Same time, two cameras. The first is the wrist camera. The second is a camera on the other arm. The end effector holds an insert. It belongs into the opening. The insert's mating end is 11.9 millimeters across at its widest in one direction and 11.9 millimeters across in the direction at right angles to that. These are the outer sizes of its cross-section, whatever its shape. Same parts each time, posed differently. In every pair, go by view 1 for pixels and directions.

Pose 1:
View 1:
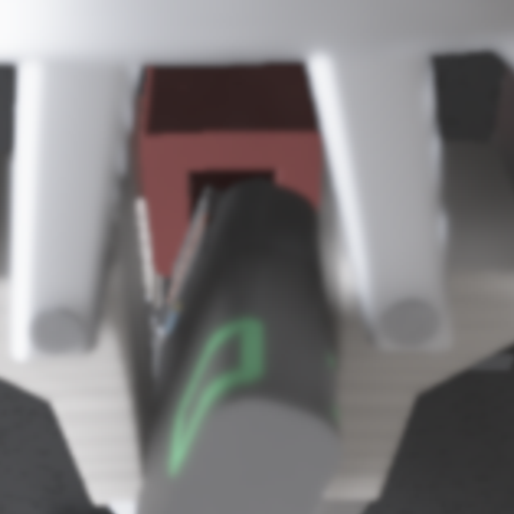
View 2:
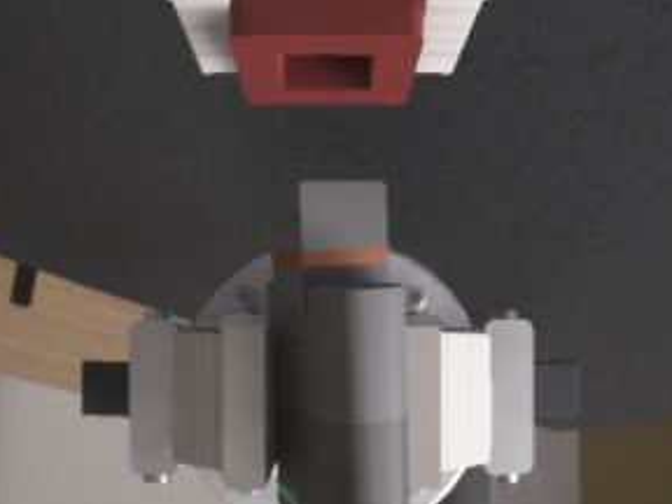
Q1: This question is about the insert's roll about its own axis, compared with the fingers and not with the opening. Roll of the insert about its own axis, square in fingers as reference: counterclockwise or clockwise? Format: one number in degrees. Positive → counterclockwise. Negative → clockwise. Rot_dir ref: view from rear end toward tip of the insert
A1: -22
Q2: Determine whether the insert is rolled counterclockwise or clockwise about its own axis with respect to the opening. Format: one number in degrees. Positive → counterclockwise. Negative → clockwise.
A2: -22
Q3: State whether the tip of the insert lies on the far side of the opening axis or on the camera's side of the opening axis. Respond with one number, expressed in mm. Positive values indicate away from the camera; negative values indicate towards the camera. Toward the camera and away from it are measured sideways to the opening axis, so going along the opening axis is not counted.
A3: -4
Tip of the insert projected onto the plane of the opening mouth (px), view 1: [235, 180]
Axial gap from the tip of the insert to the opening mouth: 14 mm

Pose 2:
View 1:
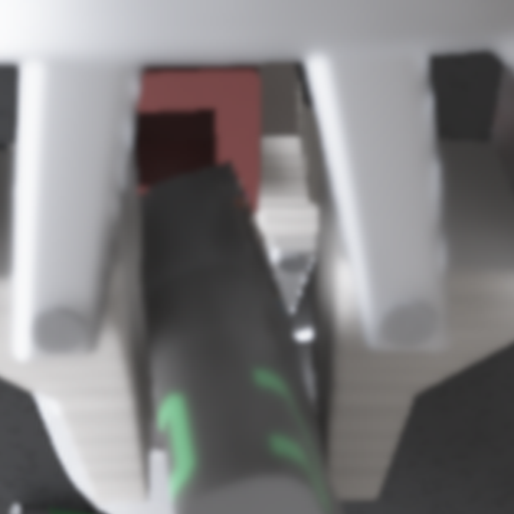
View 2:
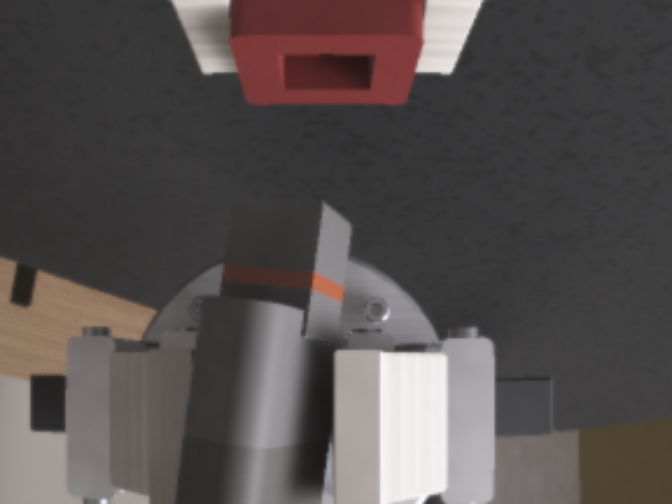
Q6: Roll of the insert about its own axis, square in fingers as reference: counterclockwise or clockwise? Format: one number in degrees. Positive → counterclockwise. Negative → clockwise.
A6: 18
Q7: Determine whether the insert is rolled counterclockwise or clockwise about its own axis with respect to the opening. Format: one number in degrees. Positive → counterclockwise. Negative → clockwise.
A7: 18
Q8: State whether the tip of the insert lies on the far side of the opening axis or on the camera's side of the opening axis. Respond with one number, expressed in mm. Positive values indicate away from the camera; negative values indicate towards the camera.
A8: -2
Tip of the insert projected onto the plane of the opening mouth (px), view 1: [200, 138]
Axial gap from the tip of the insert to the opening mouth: 18 mm

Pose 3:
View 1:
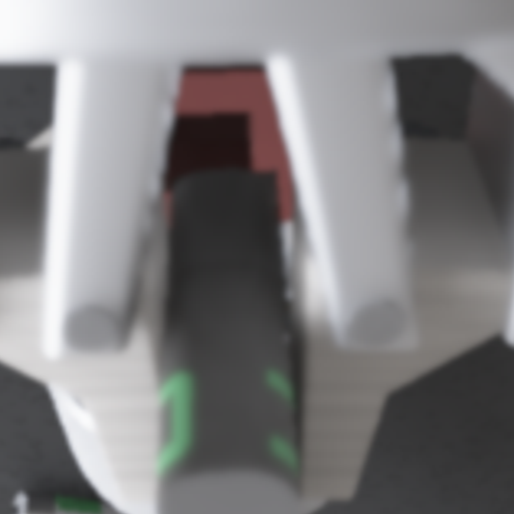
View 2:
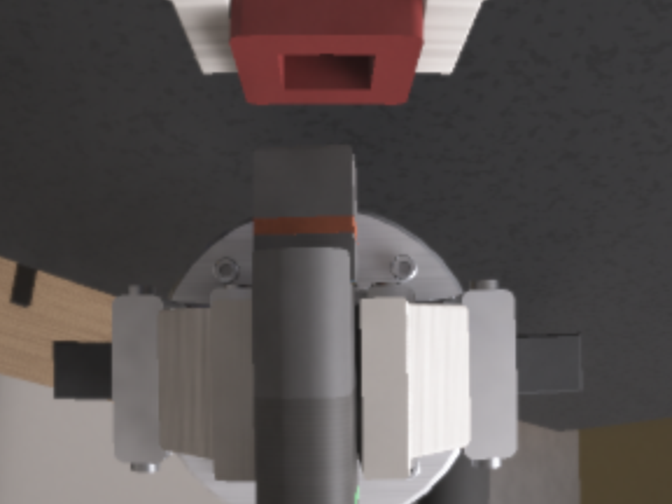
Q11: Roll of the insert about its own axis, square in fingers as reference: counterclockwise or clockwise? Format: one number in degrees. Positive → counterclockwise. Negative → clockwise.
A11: 4
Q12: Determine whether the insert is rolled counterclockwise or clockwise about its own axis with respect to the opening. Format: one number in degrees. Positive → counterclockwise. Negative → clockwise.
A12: 4
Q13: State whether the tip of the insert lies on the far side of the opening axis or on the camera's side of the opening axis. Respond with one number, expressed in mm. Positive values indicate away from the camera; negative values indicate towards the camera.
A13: 1
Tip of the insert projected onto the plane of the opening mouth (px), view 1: [226, 158]
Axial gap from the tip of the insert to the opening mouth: 12 mm

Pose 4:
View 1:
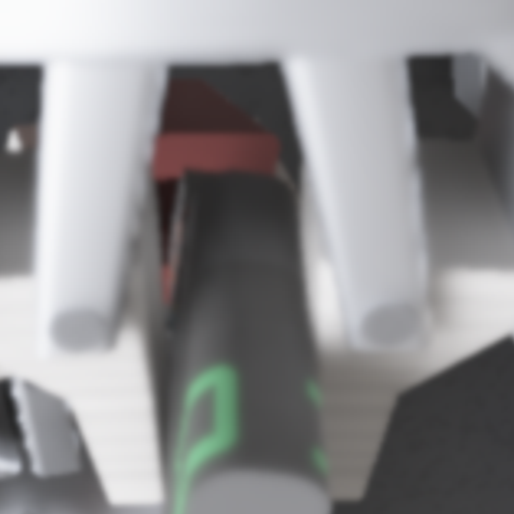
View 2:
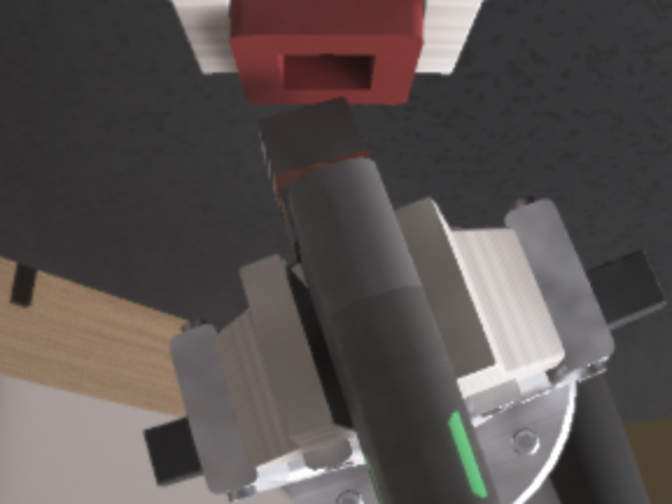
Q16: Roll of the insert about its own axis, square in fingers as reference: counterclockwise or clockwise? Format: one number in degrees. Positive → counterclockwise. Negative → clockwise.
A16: -10
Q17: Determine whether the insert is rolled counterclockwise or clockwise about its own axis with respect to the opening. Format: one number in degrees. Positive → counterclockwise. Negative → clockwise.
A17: -1
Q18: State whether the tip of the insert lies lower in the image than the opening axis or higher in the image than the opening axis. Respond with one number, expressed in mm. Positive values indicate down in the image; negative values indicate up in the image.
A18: -4
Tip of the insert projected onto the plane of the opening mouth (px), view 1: [208, 192]
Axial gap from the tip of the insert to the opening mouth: 7 mm

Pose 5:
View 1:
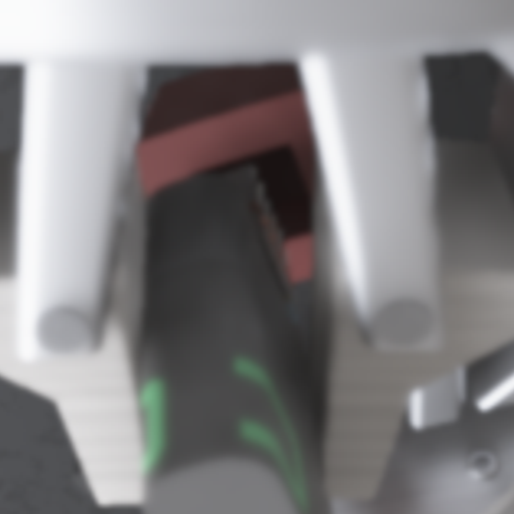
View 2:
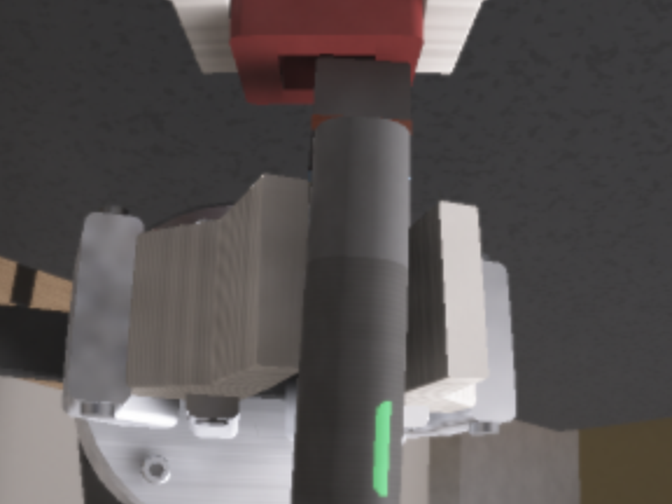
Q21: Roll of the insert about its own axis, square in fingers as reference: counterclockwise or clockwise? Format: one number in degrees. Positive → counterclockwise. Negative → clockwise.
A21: 19
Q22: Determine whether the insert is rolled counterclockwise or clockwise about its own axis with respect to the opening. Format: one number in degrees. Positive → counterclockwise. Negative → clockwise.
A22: 0
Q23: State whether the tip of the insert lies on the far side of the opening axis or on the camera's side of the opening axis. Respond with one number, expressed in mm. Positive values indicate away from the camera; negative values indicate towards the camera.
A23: 2
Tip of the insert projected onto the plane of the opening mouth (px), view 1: [221, 213]
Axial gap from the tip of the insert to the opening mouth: 1 mm

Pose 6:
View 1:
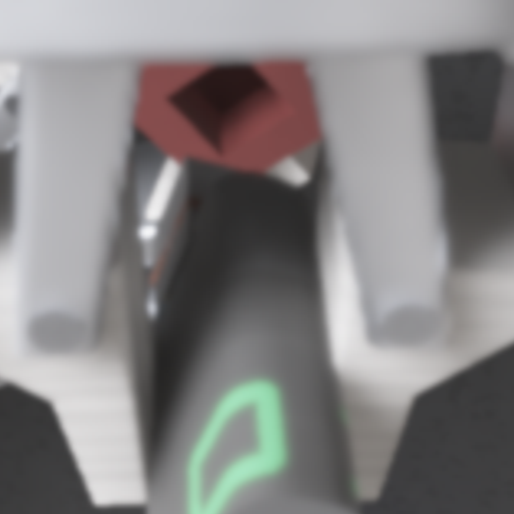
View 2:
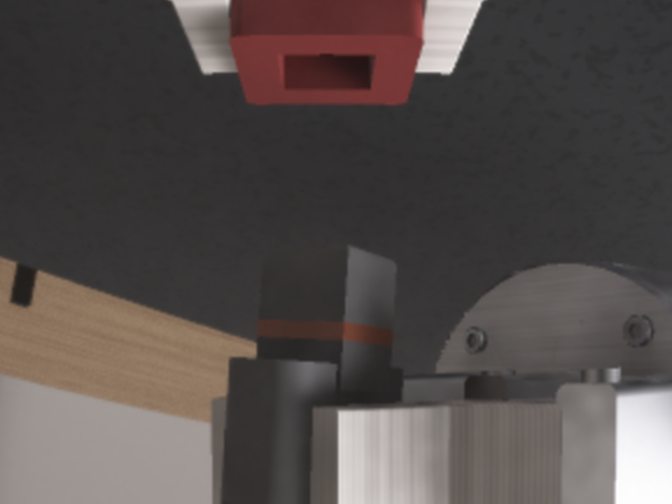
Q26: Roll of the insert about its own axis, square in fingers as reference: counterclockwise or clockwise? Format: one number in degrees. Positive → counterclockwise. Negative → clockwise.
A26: -22
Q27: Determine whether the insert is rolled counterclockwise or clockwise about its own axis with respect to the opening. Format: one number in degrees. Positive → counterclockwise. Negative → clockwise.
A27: 32
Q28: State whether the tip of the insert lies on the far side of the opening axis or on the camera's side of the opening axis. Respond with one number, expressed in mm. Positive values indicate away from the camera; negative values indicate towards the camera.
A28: 1
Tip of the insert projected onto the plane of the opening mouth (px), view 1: [215, 108]
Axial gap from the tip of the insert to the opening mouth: 25 mm
